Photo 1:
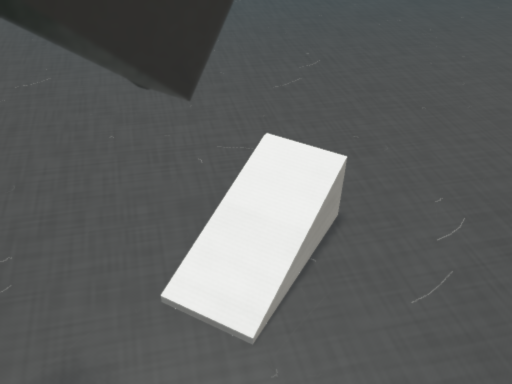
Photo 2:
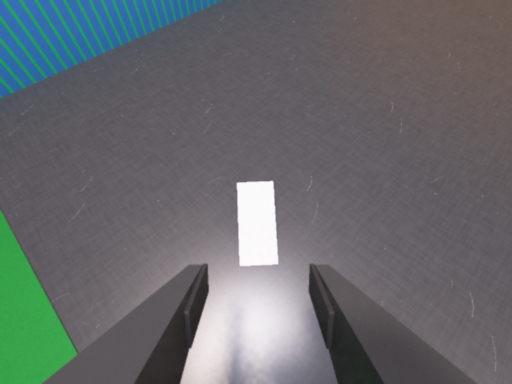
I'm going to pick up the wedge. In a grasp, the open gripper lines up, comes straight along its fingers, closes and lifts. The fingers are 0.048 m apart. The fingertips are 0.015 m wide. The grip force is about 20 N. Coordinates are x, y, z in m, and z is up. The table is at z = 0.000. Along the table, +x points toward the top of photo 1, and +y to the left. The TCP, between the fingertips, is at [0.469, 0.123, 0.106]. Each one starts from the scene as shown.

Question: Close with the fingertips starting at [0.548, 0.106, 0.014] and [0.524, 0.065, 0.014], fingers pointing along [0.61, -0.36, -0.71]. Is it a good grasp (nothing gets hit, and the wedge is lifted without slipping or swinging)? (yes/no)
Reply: yes

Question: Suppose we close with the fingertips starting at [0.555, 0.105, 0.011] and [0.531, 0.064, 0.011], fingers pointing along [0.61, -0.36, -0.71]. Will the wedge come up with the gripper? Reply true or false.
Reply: true

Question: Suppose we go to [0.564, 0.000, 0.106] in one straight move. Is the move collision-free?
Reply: Yes.

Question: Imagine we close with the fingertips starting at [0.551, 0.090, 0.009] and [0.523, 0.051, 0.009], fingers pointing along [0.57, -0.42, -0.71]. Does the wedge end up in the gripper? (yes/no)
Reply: no

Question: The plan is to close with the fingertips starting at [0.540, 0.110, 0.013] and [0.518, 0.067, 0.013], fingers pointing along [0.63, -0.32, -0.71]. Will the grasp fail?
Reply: No

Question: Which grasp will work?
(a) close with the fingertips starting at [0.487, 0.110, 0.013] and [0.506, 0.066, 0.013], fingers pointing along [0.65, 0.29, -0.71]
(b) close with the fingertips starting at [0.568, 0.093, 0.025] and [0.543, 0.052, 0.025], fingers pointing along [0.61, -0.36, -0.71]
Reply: (b)

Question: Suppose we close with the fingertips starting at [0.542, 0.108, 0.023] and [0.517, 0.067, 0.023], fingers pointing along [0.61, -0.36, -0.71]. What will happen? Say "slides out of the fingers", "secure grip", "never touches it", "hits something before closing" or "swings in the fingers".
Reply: never touches it

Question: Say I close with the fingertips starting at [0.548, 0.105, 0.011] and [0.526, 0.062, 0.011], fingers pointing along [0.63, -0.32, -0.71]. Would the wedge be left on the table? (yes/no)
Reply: no

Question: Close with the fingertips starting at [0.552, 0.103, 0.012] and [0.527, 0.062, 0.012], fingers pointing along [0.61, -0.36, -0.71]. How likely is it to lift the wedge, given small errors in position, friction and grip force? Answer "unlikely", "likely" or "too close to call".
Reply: likely
